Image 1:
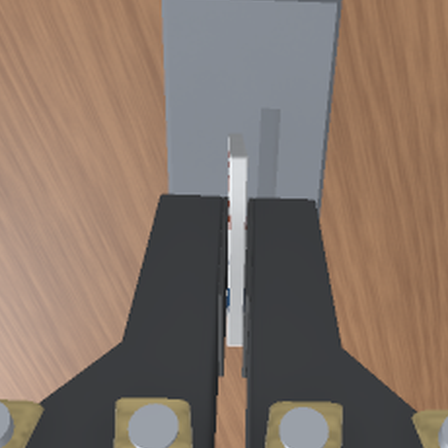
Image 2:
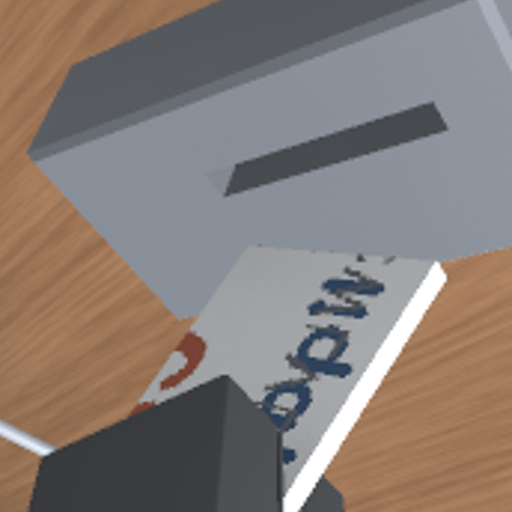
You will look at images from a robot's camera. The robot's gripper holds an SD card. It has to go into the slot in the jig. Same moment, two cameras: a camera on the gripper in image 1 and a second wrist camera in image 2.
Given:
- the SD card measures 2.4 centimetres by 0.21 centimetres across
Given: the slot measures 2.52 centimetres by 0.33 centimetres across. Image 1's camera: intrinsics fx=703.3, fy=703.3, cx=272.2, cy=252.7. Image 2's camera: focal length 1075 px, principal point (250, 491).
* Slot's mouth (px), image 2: (319, 153)
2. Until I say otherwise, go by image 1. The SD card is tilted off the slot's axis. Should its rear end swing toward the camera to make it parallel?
No
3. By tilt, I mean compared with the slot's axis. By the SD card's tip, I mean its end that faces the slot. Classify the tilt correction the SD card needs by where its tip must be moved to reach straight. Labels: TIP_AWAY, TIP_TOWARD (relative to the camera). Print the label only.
TIP_TOWARD
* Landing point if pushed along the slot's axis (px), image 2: (360, 193)
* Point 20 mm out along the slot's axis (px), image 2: (263, 318)
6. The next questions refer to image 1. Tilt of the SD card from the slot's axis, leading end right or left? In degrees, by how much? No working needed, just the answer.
Left, 1.9°
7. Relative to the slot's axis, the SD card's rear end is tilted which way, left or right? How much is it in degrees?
Right, 1.9°
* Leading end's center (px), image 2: (340, 258)
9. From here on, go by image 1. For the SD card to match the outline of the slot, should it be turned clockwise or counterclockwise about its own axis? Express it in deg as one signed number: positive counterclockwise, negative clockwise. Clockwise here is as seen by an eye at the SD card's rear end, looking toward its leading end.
0.0
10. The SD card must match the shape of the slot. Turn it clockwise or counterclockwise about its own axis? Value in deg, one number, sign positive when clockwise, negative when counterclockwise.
0.0
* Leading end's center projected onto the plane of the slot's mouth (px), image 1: (234, 181)
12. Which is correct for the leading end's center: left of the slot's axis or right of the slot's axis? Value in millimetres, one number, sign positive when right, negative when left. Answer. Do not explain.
-6
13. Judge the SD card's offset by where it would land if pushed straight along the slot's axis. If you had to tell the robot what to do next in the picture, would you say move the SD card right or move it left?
I'd say move it right.
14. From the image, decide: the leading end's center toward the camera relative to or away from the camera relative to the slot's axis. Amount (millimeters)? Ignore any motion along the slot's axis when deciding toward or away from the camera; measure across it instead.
Away, 1 mm
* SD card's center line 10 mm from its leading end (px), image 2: (284, 342)
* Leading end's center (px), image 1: (234, 206)
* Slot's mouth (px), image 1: (267, 175)
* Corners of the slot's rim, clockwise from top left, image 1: (261, 108), (280, 108), (273, 236), (255, 235)
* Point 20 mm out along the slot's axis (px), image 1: (270, 238)
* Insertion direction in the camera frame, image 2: [0.27, -0.85, 0.46]
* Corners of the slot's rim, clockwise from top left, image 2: (204, 174), (433, 101), (449, 130), (223, 197)
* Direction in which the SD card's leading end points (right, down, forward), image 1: [-0.06, -0.25, 0.97]
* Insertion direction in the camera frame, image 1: [-0.03, -0.57, 0.82]
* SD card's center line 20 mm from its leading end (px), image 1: (235, 233)
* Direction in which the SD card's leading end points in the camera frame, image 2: [0.53, -0.81, 0.24]
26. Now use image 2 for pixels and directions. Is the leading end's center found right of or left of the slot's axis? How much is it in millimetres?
Right, 5 mm
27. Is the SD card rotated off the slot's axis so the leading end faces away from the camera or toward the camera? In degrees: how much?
Toward, 13.1°
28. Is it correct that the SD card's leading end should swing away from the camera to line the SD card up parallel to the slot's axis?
Yes
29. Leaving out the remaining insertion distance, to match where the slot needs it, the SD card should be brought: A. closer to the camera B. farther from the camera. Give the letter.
A
